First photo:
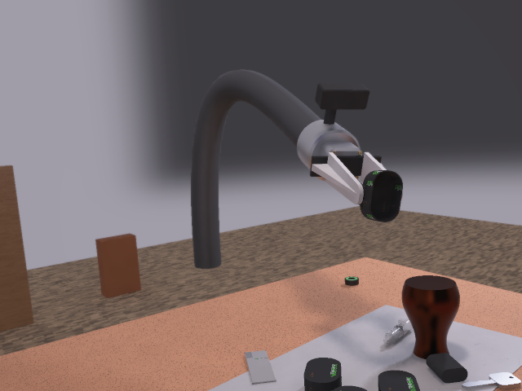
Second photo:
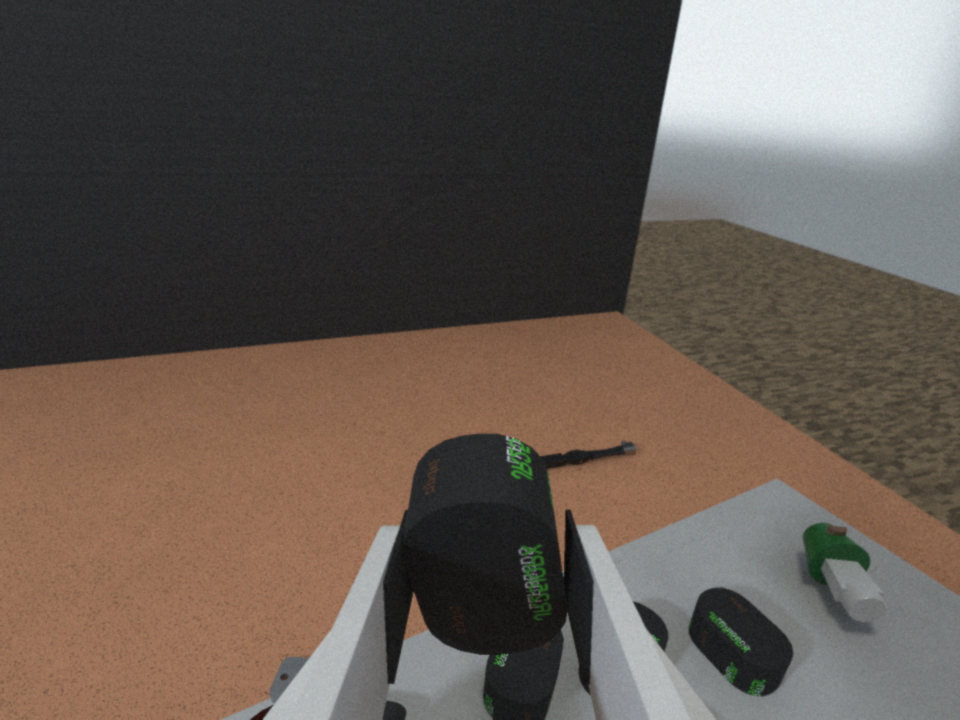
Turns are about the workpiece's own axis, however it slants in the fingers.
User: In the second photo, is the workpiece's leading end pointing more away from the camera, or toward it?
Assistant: away
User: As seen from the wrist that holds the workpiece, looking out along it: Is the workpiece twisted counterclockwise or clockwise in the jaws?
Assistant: counterclockwise
